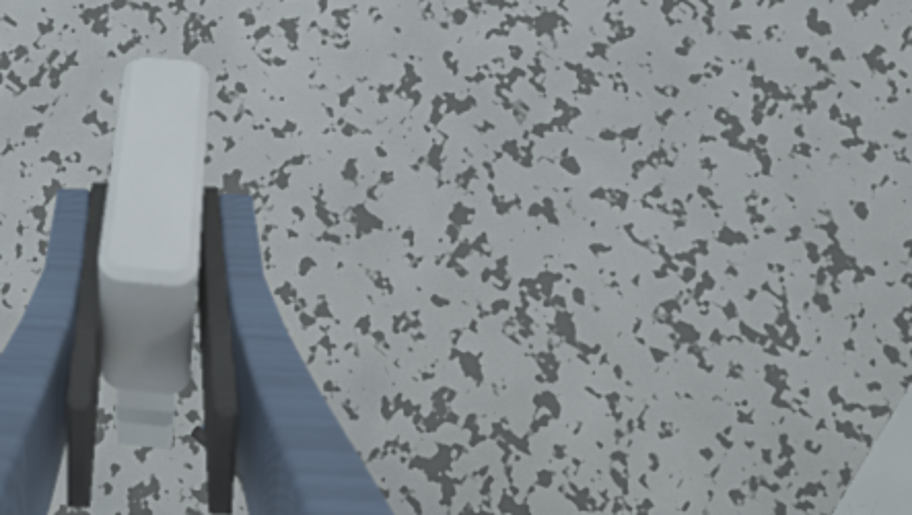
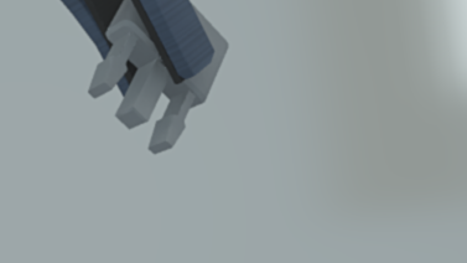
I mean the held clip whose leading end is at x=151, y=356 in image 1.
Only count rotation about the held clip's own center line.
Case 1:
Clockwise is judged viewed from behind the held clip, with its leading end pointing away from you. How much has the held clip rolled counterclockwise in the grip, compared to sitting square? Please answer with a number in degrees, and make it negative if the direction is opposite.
-4
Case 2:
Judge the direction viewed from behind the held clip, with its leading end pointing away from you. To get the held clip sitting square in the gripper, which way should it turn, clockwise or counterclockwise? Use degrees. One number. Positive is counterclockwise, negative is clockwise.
+4
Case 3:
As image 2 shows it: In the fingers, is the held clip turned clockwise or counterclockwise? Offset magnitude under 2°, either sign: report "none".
counterclockwise
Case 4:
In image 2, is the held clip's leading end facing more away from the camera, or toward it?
toward
